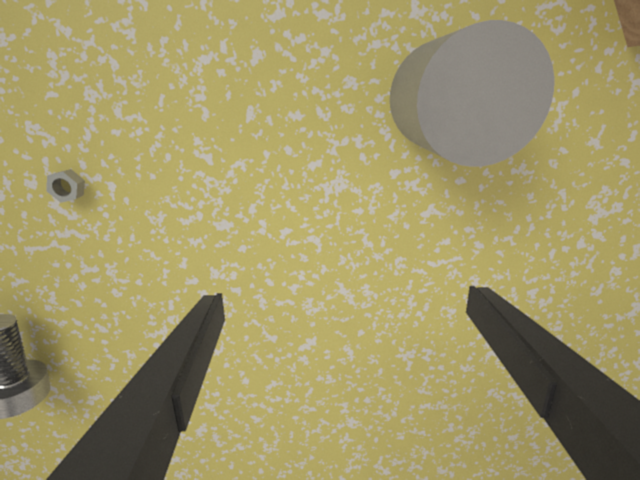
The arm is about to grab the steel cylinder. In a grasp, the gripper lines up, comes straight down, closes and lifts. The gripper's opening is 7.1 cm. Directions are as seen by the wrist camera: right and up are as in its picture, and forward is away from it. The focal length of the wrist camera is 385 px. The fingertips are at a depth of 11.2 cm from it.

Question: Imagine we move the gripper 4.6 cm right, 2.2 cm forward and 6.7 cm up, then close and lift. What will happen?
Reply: It's held firmly, and lifts cleanly.
